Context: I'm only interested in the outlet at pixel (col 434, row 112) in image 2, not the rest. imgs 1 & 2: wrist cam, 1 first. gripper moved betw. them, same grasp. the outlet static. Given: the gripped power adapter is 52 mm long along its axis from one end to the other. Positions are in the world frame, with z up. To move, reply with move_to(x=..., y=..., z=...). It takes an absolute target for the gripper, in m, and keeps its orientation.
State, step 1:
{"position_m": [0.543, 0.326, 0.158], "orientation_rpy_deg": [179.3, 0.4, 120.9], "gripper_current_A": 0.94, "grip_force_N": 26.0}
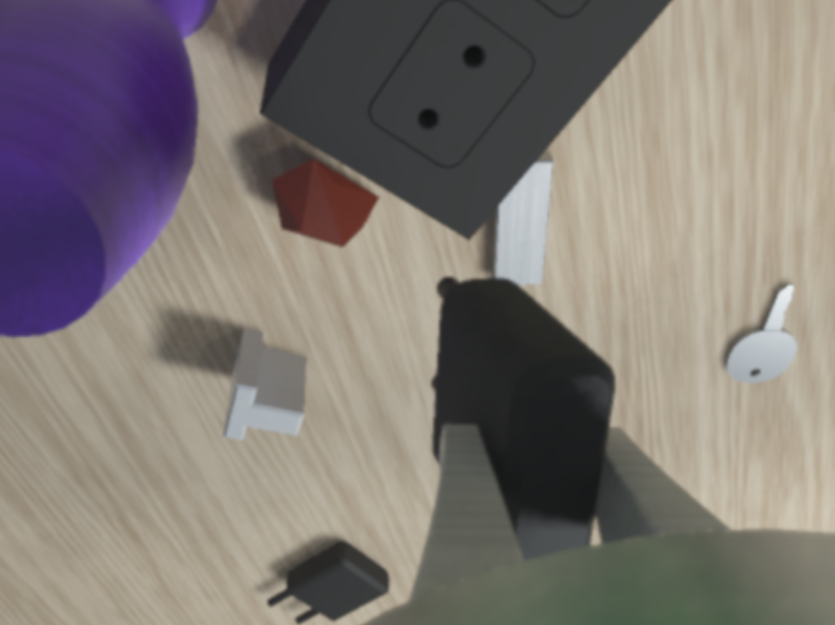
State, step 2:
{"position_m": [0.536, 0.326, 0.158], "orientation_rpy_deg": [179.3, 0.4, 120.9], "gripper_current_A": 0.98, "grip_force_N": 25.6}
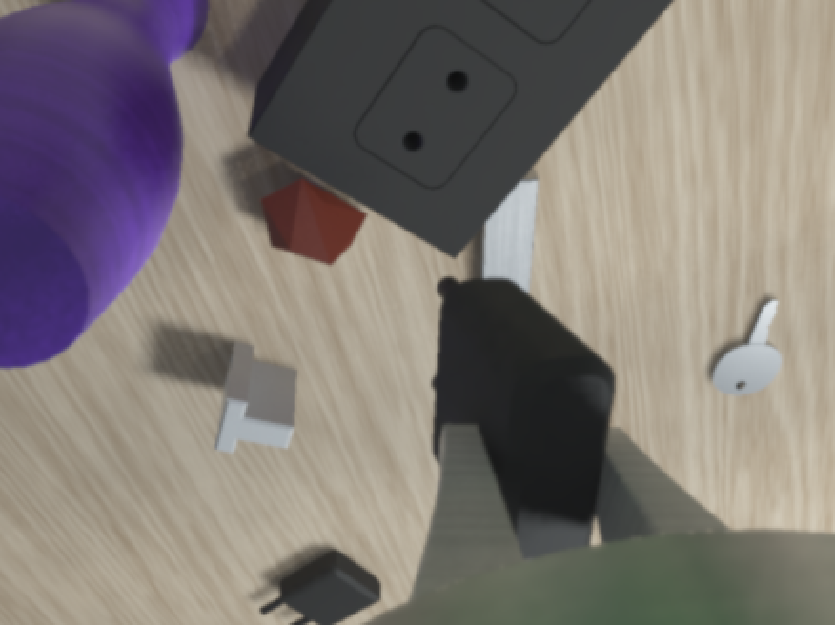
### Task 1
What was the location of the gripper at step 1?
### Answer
[0.543, 0.326, 0.158]

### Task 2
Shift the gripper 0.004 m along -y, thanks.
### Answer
move_to(x=0.536, y=0.322, z=0.158)
